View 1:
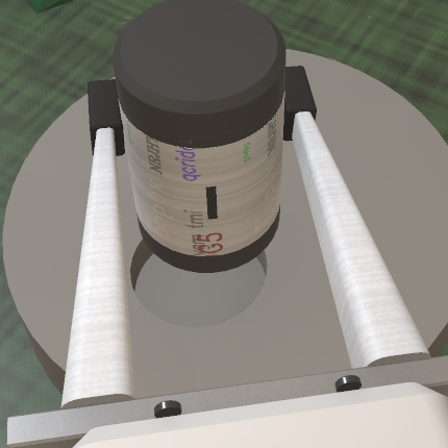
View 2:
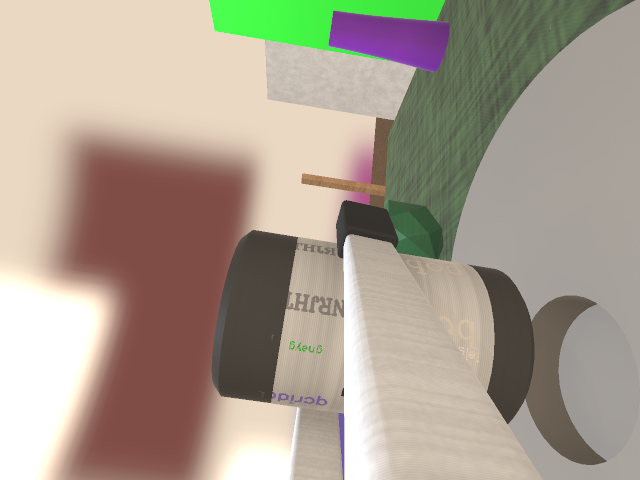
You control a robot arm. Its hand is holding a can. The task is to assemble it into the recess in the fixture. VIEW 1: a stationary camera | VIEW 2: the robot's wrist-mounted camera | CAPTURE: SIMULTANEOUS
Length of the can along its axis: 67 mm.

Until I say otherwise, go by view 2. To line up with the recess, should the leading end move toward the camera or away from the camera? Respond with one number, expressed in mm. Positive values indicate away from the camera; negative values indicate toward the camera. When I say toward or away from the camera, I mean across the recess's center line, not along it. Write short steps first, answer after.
View 2: leading end at (489, 346), recess at (568, 373)
View 1: leading end at (209, 216), recess at (198, 266)
Let g be the gap along the axis, d the offset away from view 2's camera, and s the offset downward in view 2
s ≈ -4.0 mm
In view 2 it looks 16.9 mm out along the axis: 0.8 g + 0.6 d + 0.01 s = 16.9
In view 1 it looks 4.5 mm across the axis (right is positive): -0.68 d - 0.74 s = 4.5
Solving: g = 22.9 mm, d = -2.3 mm
Final answer: 2.3
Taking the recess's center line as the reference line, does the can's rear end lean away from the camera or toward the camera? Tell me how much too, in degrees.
toward, 1°
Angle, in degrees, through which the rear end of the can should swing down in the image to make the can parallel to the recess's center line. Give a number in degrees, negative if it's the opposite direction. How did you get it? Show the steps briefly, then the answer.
Leading end at (489, 346)
50 mm back along its center line: (298, 318)
If it were straight, that would be at (298, 320)
The difference has a component of 2.2 px up in the image
At about 4.05 px/mm, that's 2.2 / 4.05 = 0.5 mm
Its rear end leans asin(0.5 / 50) = 1° that way, so its leading end points down in the image
Final answer: 1
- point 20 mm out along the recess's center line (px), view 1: (194, 227)
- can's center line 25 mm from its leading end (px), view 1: (206, 160)
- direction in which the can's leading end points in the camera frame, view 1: [-0.02, 0.69, 0.72]
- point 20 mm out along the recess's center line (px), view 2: (495, 363)
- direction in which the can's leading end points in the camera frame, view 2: [0.99, 0.16, 0.05]
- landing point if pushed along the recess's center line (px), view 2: (574, 358)
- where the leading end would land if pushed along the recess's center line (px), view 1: (213, 261)
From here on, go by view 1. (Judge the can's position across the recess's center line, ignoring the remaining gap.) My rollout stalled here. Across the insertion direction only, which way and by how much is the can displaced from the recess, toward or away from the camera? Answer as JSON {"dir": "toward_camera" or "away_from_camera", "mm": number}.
{"dir": "away_from_camera", "mm": 1.1}
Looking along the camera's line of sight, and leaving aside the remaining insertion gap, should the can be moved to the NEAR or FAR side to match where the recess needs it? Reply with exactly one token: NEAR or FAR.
NEAR
